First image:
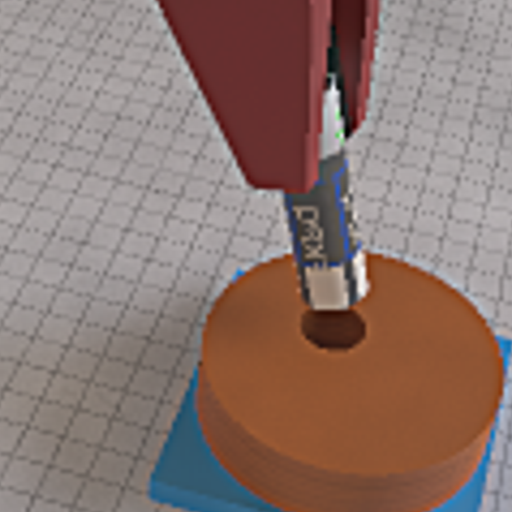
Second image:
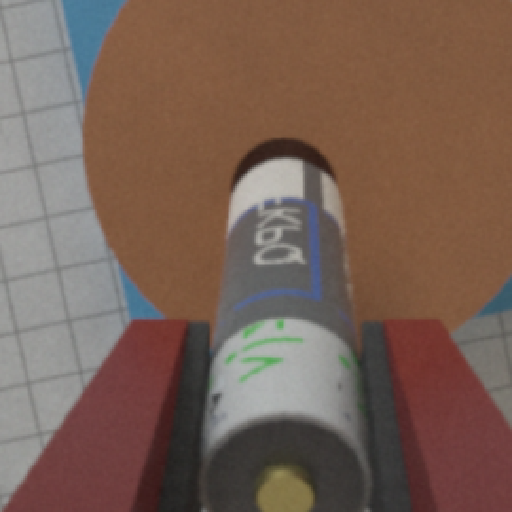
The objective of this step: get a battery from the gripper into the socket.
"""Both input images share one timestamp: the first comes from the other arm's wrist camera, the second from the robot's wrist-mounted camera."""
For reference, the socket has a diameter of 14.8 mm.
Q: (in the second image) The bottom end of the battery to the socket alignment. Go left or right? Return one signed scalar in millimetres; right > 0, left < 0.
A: 0.0
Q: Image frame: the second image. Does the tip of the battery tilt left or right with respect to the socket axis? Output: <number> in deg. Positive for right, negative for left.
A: 1
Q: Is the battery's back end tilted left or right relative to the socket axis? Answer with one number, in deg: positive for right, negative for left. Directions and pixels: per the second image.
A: -1
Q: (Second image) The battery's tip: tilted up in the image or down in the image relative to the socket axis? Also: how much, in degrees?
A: Up, 18 degrees
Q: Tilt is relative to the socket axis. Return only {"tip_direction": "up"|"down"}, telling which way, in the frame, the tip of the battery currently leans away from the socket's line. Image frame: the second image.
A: {"tip_direction": "up"}
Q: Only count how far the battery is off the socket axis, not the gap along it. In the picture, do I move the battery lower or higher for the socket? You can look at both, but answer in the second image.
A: Move it higher in the picture.
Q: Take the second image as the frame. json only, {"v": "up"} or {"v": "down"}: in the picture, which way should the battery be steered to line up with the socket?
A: {"v": "up"}
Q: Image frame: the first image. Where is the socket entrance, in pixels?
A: (332, 326)
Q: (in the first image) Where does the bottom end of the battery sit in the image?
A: (334, 291)
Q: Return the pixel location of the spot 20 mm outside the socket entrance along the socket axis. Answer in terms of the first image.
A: (345, 260)
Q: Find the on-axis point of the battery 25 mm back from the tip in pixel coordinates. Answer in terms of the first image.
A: (317, 193)
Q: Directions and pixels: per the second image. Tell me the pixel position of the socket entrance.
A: (284, 190)
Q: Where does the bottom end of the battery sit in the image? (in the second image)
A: (286, 209)
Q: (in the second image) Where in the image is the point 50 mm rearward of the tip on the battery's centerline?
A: (285, 486)
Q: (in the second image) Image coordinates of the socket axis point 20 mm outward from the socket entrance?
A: (288, 212)
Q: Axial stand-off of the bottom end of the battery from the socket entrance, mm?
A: 10.1 mm
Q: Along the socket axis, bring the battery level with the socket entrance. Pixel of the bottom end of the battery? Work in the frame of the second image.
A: (284, 198)
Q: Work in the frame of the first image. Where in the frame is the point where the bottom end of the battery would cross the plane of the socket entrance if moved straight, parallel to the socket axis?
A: (328, 324)
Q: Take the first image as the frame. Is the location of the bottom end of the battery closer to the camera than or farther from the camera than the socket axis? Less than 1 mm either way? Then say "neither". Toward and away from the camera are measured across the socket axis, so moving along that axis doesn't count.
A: neither
